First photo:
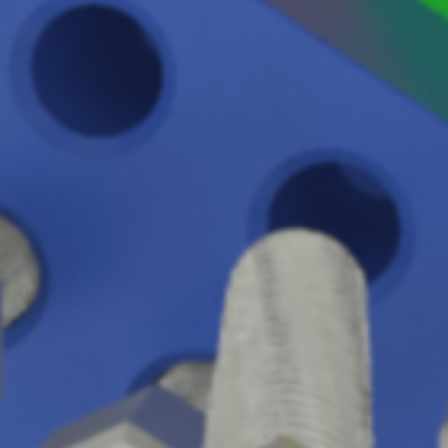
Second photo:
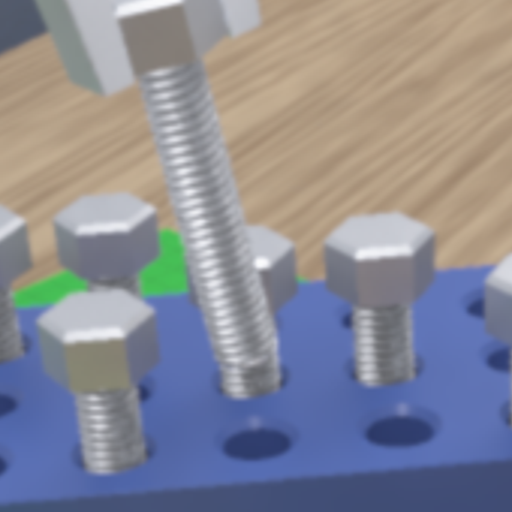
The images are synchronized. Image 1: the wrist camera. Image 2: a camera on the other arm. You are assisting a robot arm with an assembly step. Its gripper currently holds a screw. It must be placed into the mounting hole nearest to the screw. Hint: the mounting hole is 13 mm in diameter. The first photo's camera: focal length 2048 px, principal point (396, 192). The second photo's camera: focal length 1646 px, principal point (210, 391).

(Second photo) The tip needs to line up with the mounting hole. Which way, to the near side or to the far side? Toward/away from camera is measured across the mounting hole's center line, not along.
Near side

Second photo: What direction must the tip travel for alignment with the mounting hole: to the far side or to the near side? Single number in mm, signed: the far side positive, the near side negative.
-0.7

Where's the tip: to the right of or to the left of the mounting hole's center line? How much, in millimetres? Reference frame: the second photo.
Left, 0.4 mm

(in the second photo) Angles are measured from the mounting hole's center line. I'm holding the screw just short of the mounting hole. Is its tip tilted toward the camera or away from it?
Away from the camera.

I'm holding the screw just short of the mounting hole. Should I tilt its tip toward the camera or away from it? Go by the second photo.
Toward the camera.

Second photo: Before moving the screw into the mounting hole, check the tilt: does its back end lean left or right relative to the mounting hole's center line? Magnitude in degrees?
Left, 9°

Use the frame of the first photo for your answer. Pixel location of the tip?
(297, 292)

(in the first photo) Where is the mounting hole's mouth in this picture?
(330, 232)

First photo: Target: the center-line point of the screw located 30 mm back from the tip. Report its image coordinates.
(290, 419)

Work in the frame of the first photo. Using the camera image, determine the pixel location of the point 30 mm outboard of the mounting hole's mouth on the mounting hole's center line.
(270, 322)

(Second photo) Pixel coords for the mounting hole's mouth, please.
(256, 438)

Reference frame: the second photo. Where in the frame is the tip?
(246, 352)

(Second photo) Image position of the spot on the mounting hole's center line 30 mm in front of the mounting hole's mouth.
(243, 294)

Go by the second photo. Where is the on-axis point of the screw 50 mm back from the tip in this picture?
(179, 104)

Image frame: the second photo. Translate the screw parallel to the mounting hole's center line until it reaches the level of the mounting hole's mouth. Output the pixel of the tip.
(253, 436)

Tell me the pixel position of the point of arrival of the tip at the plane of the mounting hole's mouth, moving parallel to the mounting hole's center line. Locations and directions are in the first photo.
(330, 240)

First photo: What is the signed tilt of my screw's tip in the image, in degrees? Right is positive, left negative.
-9°

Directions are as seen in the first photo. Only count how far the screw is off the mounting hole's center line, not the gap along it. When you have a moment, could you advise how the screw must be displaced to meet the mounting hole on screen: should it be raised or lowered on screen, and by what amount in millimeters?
Raised, 0.8 mm

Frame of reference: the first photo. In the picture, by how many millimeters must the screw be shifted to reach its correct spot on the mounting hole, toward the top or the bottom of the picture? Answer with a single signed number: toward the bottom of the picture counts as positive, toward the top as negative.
-0.8 mm
